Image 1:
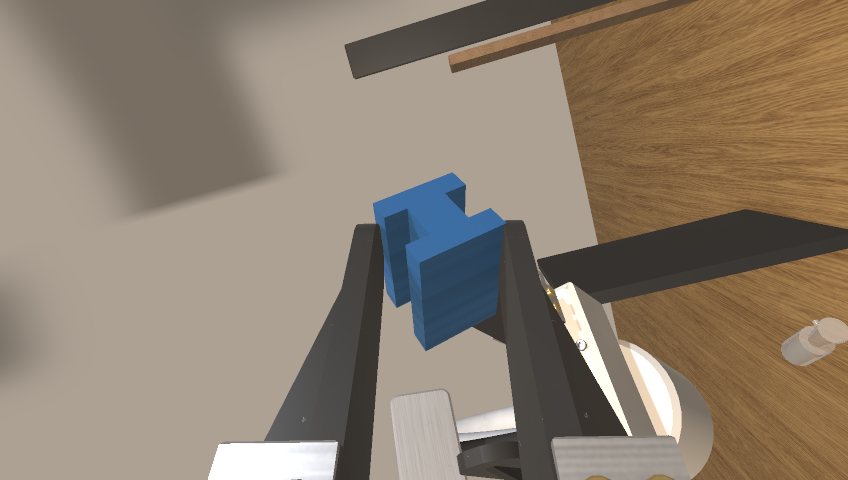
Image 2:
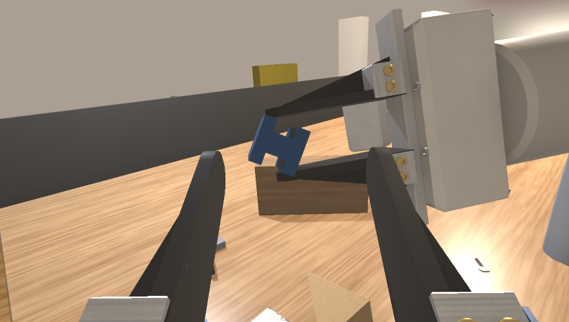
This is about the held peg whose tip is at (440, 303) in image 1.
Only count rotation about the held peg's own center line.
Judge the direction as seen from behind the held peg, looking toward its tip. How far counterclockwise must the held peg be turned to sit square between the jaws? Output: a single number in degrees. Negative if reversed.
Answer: -30
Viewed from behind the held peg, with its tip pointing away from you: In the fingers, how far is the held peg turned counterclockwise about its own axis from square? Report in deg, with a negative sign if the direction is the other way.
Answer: 30
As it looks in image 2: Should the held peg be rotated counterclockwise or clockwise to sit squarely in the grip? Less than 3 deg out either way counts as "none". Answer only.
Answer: counterclockwise
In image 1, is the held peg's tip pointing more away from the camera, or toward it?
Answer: away
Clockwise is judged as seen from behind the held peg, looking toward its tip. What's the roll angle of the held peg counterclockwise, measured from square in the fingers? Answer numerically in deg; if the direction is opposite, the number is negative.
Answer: 30
